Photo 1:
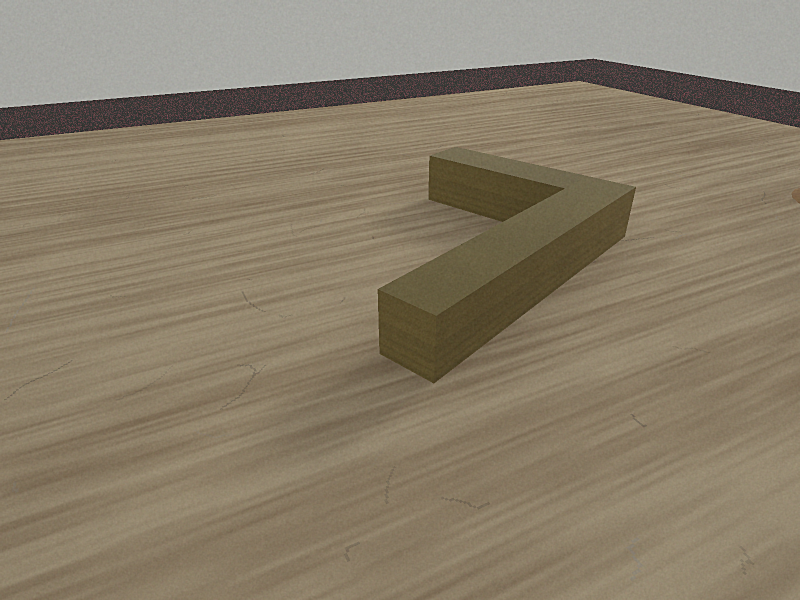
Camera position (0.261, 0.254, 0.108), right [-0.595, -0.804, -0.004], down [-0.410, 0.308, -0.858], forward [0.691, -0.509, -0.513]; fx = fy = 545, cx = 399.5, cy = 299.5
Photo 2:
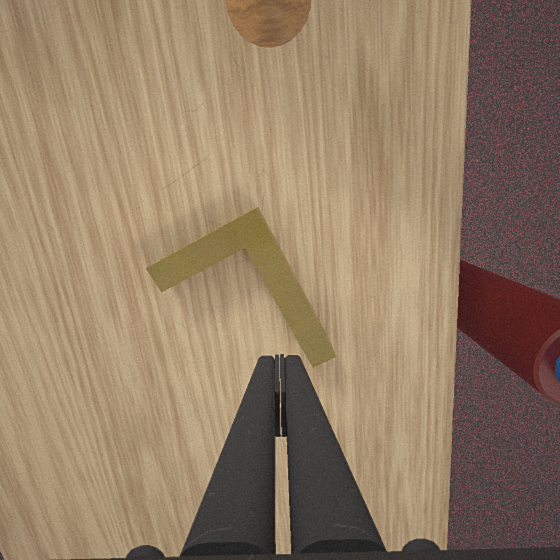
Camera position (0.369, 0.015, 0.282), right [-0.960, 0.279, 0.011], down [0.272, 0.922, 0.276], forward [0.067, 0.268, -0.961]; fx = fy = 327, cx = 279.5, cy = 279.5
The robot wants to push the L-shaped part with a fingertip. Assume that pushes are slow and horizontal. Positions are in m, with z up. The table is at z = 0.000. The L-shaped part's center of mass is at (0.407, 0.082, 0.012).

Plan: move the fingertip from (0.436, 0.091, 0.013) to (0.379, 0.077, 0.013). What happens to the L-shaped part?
It slides along with almost no turn.
